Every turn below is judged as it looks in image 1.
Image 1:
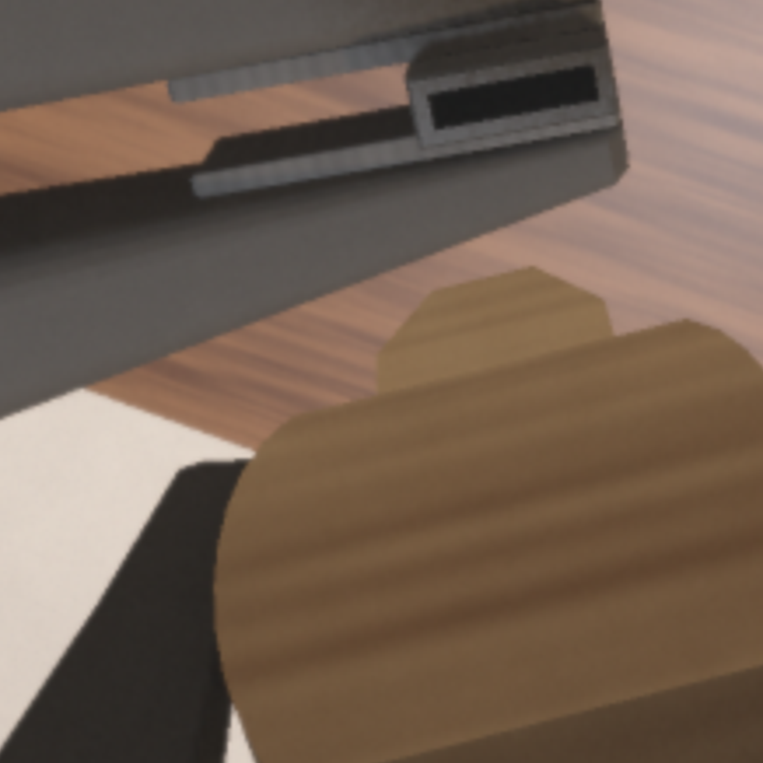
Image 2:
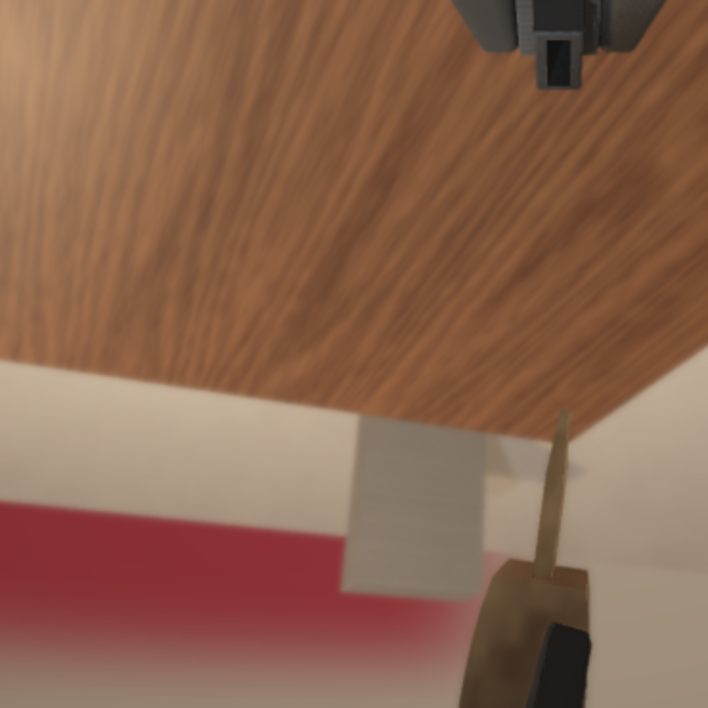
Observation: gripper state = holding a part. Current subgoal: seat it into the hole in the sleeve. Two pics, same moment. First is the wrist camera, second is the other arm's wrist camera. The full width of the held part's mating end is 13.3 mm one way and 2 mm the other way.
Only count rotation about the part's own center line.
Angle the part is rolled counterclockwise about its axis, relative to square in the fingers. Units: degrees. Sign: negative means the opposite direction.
10
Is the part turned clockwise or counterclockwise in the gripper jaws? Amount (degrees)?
Counterclockwise, 10 degrees
